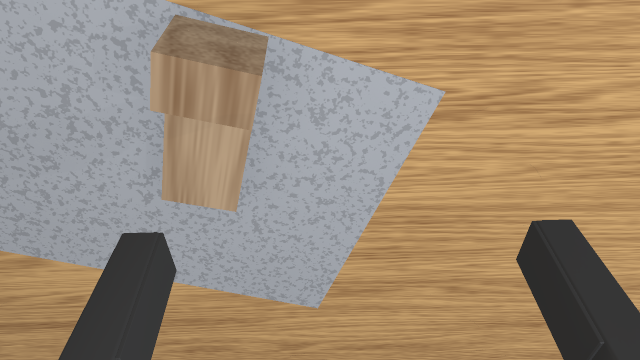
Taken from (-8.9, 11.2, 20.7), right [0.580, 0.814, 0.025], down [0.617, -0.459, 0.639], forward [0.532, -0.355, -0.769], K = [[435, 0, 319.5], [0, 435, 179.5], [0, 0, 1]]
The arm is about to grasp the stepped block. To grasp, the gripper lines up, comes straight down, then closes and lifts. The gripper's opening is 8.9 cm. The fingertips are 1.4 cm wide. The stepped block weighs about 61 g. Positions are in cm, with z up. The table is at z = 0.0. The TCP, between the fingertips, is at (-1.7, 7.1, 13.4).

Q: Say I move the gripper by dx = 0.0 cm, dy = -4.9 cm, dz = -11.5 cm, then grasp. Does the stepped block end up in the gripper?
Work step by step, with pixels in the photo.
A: Open fingertips: (158, 112) and (337, 107)
Their height above the table: 1.8 cm
Way in: clear.
The fingers overlap it by 2.4 cm from their tips.
They only catch its edge, so the first finger pushes it aside.
Answer: No.

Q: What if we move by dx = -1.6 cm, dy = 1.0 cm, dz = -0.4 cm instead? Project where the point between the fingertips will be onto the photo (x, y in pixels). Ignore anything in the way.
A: (344, 179)

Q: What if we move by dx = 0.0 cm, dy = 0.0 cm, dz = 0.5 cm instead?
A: (350, 261)

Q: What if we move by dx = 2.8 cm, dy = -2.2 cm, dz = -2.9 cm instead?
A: (331, 250)

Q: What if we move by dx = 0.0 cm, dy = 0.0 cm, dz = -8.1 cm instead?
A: (332, 91)

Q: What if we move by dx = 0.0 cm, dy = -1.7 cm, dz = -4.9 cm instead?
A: (295, 161)

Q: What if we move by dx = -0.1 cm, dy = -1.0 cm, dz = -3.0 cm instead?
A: (311, 185)

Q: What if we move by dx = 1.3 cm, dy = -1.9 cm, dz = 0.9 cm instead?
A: (317, 326)

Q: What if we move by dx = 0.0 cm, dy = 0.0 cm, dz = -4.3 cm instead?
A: (337, 147)
